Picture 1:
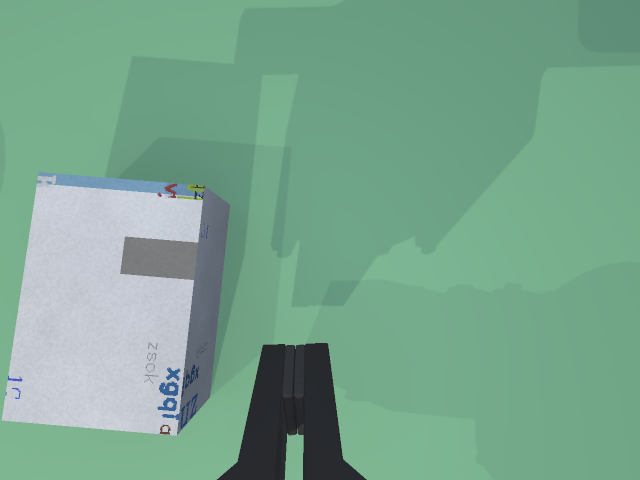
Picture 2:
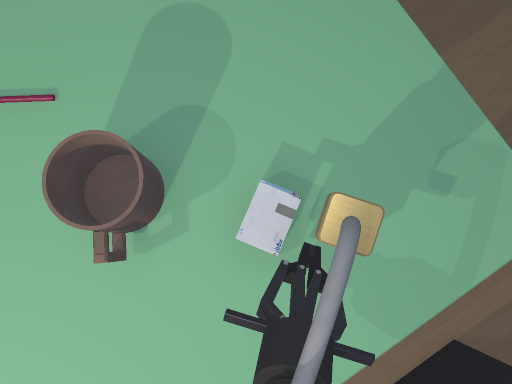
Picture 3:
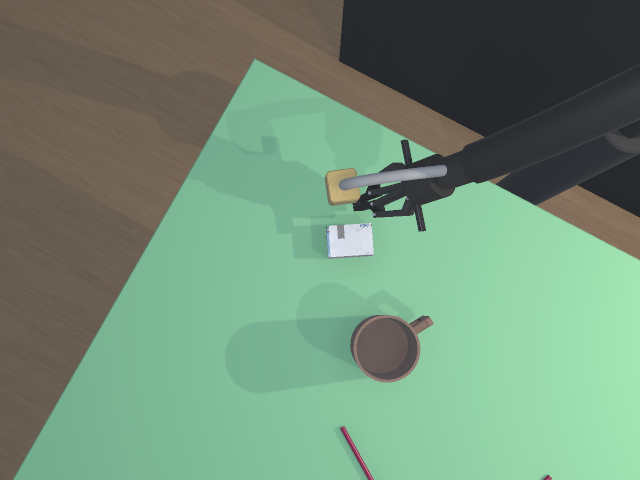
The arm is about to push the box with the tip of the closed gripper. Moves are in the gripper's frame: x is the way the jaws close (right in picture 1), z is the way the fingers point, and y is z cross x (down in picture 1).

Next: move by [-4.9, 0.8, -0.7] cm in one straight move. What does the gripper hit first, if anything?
The box

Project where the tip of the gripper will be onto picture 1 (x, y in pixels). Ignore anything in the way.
[118, 410]

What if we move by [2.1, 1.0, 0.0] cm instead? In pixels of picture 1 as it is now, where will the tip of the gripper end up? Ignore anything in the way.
[371, 385]

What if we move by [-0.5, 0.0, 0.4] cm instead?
[279, 353]

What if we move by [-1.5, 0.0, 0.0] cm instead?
[242, 366]

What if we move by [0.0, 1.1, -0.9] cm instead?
[298, 416]
